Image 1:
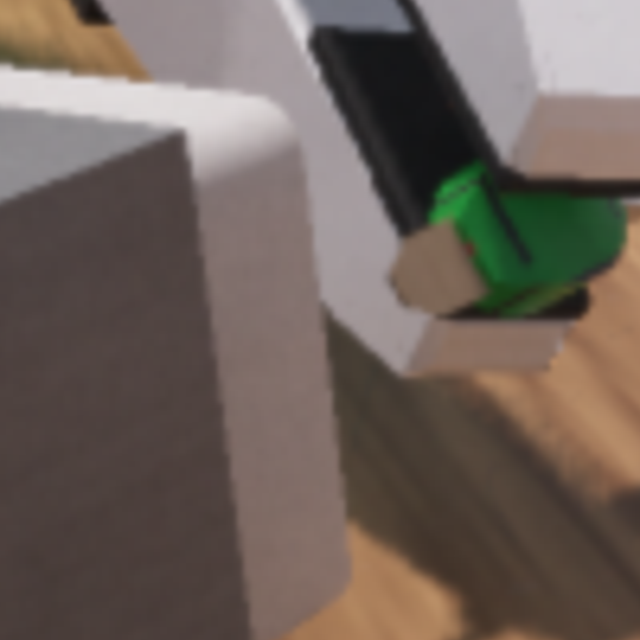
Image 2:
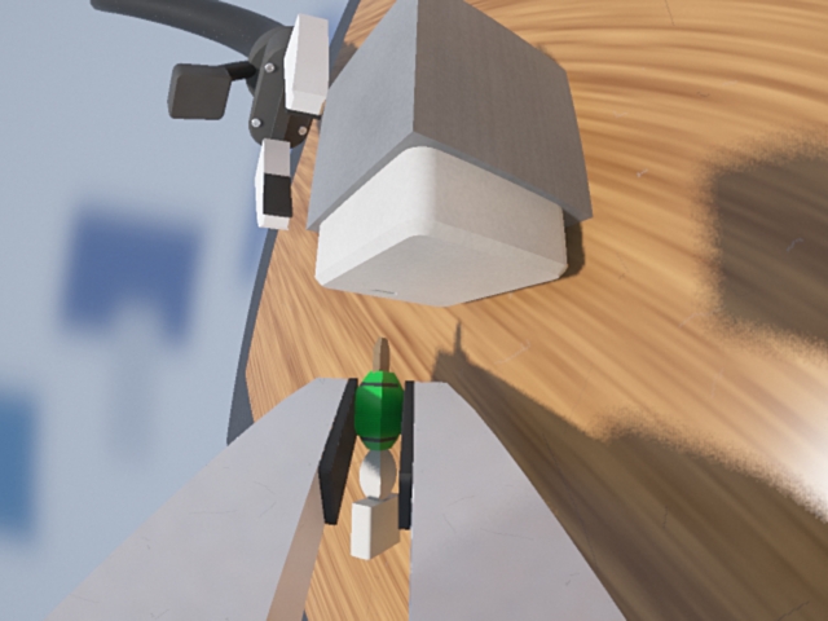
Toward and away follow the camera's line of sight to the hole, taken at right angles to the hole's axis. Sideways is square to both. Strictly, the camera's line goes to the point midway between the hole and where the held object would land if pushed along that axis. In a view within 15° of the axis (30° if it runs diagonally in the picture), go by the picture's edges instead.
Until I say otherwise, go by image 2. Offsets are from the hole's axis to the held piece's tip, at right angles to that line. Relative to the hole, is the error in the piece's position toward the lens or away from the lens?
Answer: Away from the lens

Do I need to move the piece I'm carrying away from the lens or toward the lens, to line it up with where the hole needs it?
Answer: I need to move it toward the lens.
